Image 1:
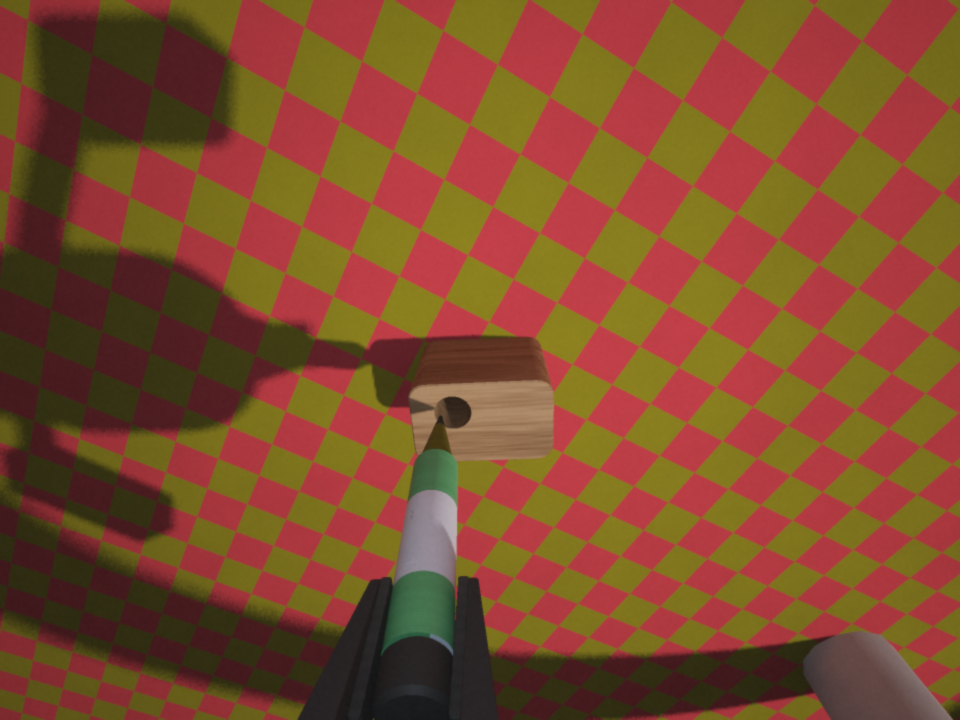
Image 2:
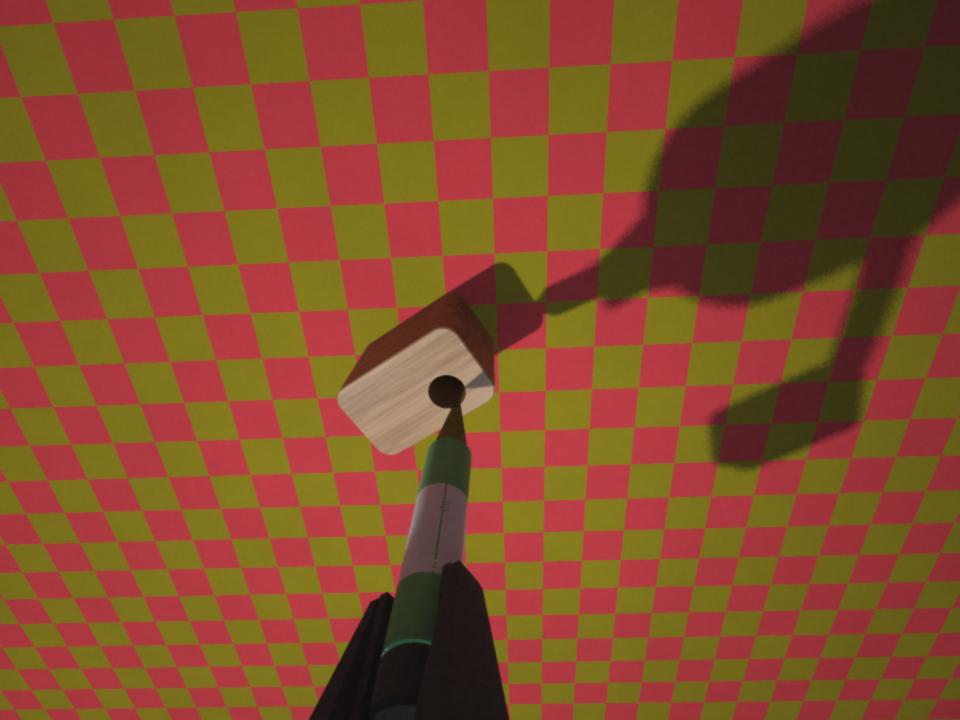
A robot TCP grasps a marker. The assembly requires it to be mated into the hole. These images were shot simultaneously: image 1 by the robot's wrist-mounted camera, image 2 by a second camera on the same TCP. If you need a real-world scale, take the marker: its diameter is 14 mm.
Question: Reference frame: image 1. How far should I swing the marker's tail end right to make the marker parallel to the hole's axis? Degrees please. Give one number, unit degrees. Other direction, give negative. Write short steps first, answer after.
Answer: Leading end at (440, 416)
50 mm back along its center line: (432, 503)
If it were straight, that would be at (424, 508)
The difference has a component of 7.4 px right
At about 3.55 px/mm, that's 7.4 / 3.55 = 2.1 mm
Its tail end leans asin(2.1 / 50) = 2° that way, so its leading end points left
So: -2

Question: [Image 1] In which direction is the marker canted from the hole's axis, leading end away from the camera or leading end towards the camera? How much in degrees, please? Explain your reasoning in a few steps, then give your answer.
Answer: Leading end at (440, 416)
50 mm back along its center line: (432, 503)
If it were straight, that would be at (424, 508)
The difference has a component of 5.9 px towards the camera
At about 2.78 px/mm, that's 5.9 / 2.78 = 2.1 mm
Its tail end leans asin(2.1 / 50) = 2° that way, so its leading end points away from the camera
So: away, 2°
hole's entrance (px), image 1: (452, 412)
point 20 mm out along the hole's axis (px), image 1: (449, 441)
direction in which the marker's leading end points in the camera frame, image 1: [-0.03, -0.37, 0.93]
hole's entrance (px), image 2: (447, 392)
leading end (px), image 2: (457, 399)
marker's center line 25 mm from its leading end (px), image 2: (451, 440)
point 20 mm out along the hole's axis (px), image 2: (442, 419)
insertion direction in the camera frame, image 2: [0.02, -0.40, 0.91]
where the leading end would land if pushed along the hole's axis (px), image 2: (458, 391)
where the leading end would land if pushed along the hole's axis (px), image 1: (442, 408)

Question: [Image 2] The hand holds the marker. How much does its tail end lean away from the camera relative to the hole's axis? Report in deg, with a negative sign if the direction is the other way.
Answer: 3

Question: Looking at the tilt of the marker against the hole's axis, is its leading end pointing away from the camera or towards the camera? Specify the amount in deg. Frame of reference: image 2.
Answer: towards, 3°

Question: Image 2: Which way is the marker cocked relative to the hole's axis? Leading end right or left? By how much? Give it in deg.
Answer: right, 1°
